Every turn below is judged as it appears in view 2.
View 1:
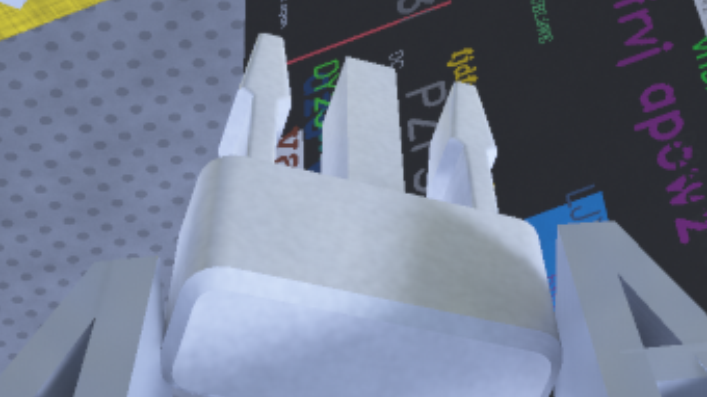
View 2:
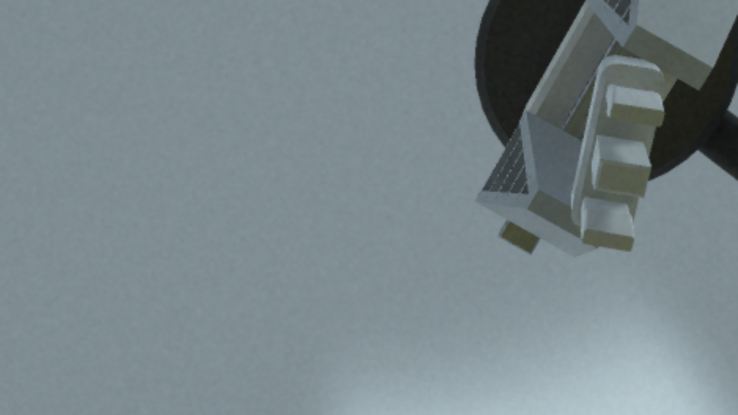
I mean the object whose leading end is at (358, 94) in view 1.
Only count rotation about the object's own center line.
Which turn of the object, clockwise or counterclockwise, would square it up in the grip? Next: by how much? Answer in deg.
19 degrees clockwise
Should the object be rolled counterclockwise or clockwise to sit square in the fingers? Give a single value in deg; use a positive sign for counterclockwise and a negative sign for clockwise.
-19
